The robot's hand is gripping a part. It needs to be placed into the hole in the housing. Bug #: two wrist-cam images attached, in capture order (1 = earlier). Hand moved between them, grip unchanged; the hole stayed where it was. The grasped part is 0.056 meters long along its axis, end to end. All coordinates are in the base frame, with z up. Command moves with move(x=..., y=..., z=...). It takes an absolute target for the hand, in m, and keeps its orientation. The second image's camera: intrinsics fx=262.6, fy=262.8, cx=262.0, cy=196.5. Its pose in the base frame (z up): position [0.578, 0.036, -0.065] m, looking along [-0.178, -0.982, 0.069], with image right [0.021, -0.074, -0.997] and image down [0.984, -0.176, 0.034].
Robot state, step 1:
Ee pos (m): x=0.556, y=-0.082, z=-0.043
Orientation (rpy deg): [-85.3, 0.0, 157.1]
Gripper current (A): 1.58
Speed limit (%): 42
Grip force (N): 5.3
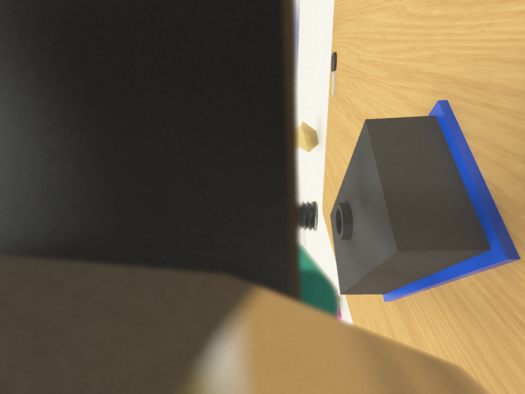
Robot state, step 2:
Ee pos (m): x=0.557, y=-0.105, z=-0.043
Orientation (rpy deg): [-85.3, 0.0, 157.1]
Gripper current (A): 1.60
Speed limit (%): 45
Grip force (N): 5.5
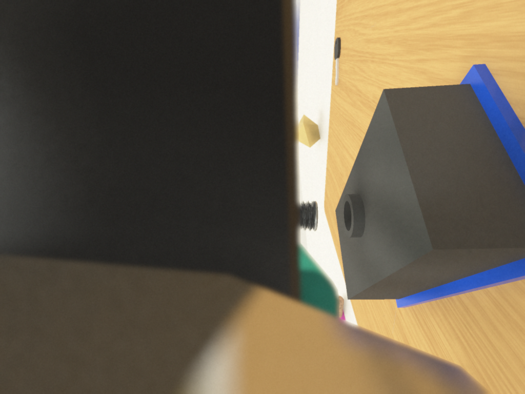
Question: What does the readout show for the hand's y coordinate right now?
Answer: -0.105

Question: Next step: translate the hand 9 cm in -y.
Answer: move(x=0.557, y=-0.195, z=-0.043)

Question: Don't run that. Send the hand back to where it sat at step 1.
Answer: move(x=0.556, y=-0.082, z=-0.043)

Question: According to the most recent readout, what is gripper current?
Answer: 1.60 A
